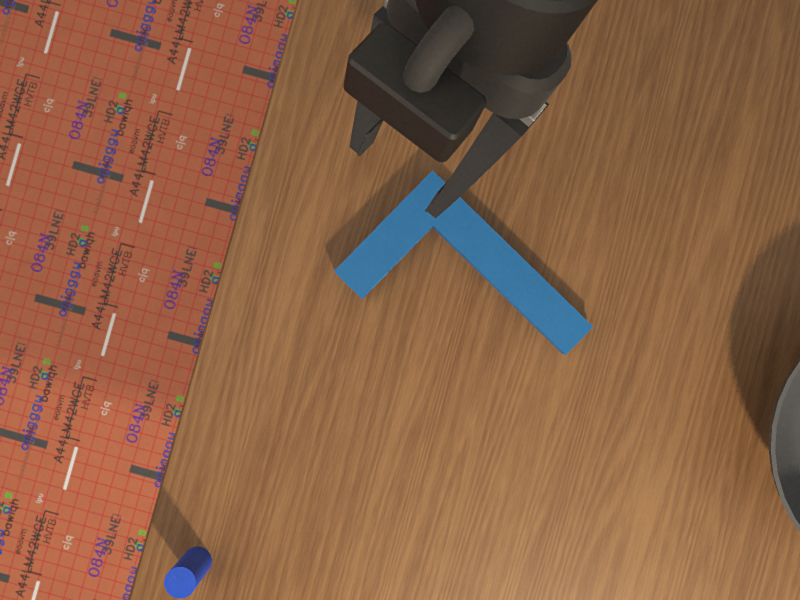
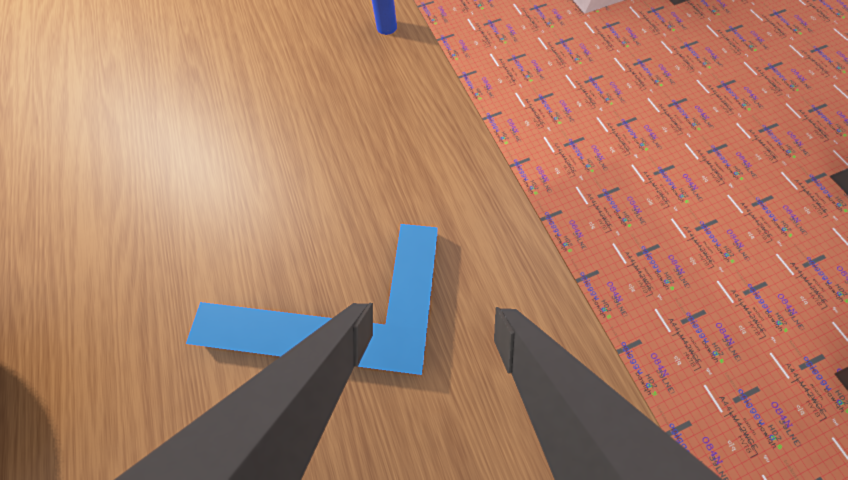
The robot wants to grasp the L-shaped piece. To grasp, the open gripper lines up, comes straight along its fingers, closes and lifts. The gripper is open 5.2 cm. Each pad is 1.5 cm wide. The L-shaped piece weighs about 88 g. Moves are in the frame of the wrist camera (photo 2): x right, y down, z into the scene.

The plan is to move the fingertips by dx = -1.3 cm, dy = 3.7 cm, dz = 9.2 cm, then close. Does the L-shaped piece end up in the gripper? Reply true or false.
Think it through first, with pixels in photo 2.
Open fingertips: (376, 335) and (446, 338)
Their height above the table: -0.7 cm
Way in: a finger hits the L-shaped piece at (366, 363).
Answer: false
